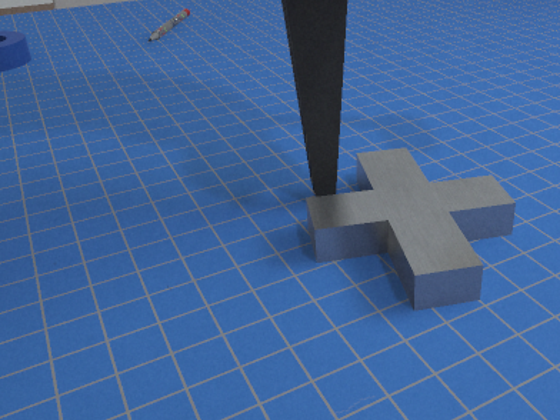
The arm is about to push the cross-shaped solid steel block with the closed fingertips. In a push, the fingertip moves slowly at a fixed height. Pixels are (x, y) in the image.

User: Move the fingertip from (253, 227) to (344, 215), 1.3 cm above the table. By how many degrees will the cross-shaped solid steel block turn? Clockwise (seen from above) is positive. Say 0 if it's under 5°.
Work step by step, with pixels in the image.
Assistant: In the image, it goes mostly right.
The center of mass is at (409, 216). Projected to the push's height, it's at (409, 208).
The push's line passes through the center of mass.
Pushing right, through the center of mass, slides it with almost no turn.
Answer: 0
